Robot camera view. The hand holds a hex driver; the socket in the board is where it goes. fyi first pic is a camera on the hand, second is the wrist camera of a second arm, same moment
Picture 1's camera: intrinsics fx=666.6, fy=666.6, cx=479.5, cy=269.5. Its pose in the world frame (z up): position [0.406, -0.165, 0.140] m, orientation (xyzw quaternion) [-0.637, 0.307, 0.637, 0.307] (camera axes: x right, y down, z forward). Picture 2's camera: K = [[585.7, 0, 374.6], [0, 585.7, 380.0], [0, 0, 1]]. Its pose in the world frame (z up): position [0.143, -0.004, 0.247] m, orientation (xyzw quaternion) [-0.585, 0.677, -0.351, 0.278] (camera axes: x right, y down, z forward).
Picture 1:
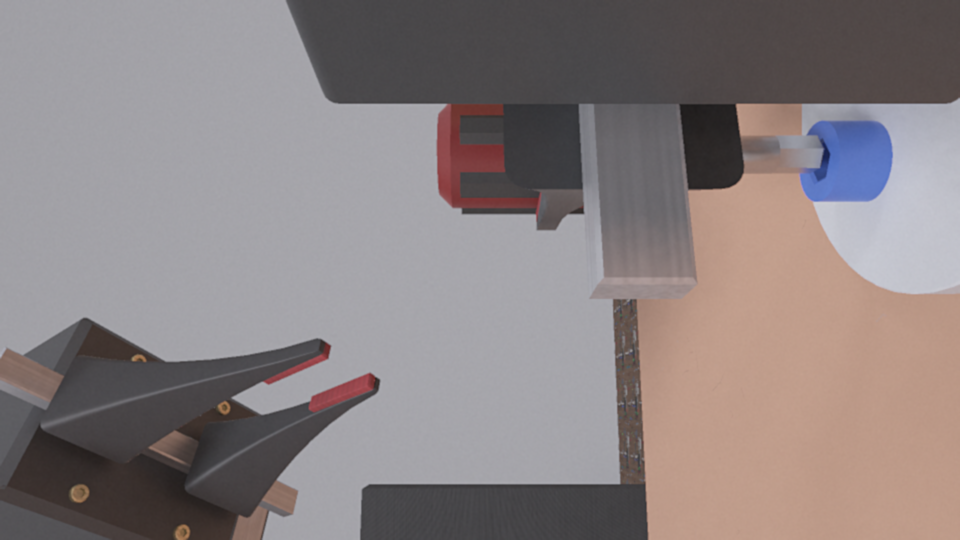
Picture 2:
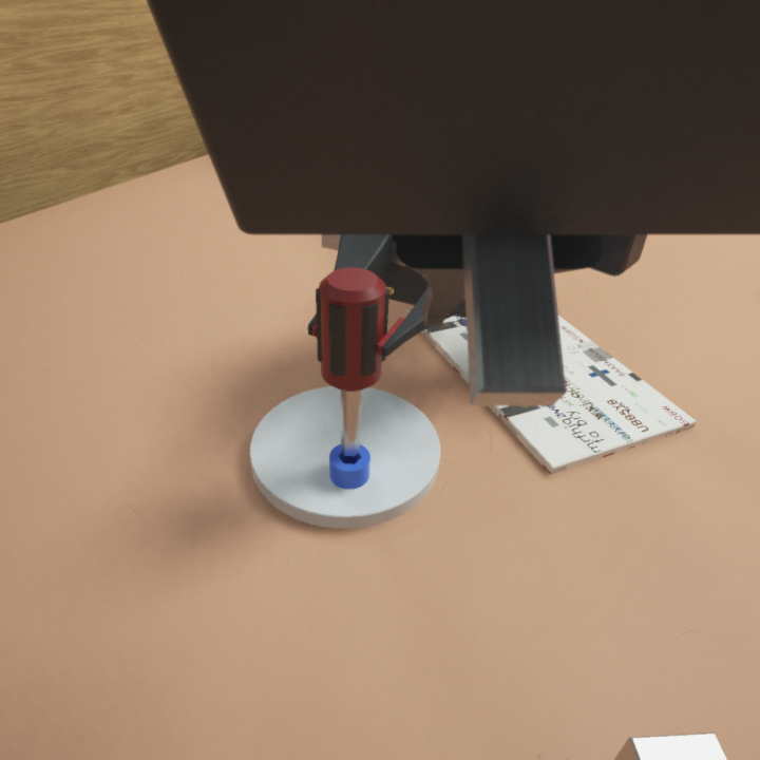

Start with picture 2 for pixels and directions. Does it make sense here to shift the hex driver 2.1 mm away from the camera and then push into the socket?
No. That move goes the wrong way. Shift the hex driver 2.1 mm towards the camera. Then guide it straight in.
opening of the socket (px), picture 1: (818, 161)
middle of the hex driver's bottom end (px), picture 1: (815, 154)
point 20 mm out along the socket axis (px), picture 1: (730, 161)
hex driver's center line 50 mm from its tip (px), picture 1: (594, 154)
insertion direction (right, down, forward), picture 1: [1.00, 0.00, 0.00]
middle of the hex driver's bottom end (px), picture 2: (350, 451)
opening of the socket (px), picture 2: (349, 456)
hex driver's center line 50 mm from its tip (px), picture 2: (351, 359)
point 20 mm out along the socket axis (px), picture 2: (350, 422)
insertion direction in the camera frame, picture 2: [-0.03, 0.80, 0.60]
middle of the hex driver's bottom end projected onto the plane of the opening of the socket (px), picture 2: (350, 453)
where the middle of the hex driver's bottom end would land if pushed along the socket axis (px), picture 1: (821, 154)
